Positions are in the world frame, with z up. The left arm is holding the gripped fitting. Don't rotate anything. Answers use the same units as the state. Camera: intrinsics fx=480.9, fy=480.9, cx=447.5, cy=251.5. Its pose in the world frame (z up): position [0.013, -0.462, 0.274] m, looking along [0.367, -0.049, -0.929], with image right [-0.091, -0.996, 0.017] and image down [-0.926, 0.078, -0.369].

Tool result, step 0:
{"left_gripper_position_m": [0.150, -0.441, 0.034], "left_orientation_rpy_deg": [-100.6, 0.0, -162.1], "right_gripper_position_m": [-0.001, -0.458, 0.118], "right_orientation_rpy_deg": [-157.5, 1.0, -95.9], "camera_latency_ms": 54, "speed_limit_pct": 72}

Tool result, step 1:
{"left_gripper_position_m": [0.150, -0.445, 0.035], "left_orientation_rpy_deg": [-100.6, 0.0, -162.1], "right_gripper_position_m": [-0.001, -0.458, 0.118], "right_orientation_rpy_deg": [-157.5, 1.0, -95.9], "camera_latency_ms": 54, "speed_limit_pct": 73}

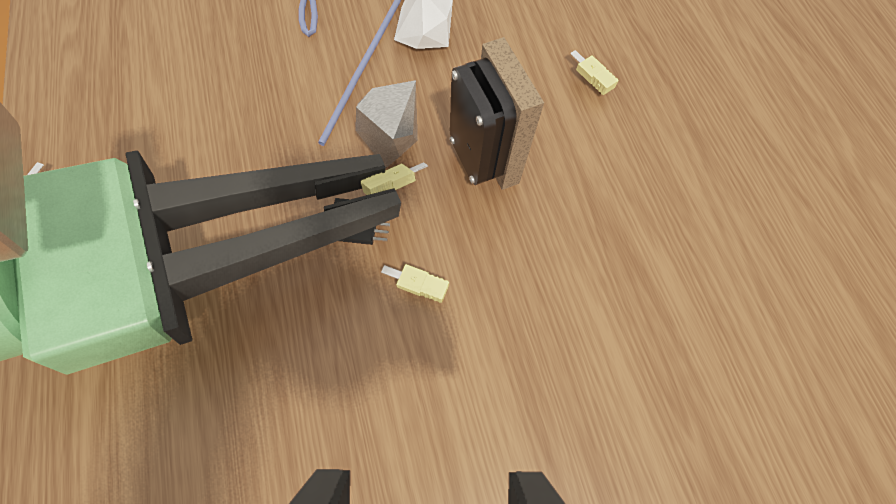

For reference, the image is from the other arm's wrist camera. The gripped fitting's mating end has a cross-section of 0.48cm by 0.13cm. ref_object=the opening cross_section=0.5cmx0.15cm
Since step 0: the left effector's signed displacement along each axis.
[0.000, -0.004, 0.001]
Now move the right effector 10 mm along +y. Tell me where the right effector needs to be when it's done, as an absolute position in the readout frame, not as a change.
[-0.001, -0.448, 0.118]
